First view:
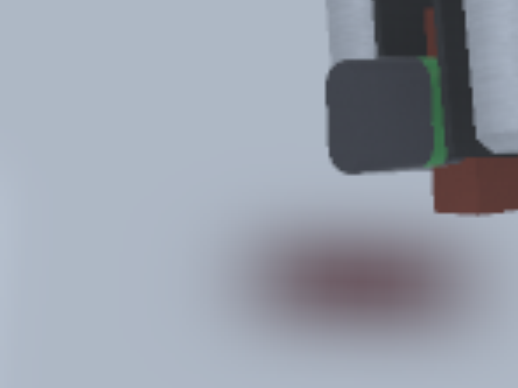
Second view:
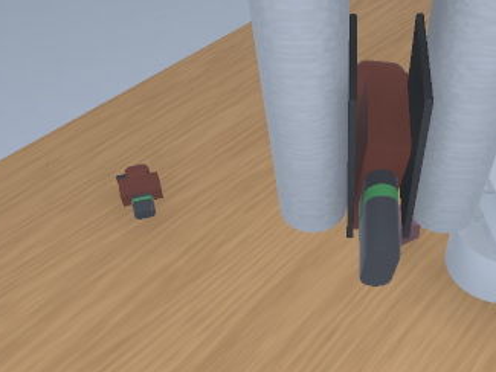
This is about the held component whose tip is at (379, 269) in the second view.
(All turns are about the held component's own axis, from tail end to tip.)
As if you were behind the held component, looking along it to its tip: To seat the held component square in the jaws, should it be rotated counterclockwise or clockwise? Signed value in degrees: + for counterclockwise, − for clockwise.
-7
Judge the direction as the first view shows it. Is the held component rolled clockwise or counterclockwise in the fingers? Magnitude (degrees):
clockwise, 7 deg
